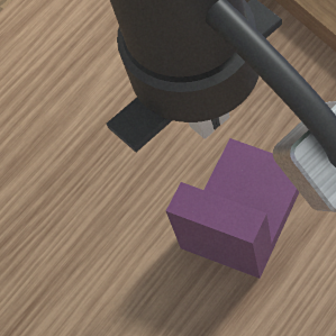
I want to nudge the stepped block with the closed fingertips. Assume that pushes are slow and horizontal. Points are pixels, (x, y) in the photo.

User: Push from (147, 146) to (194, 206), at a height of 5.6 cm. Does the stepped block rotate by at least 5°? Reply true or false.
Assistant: true
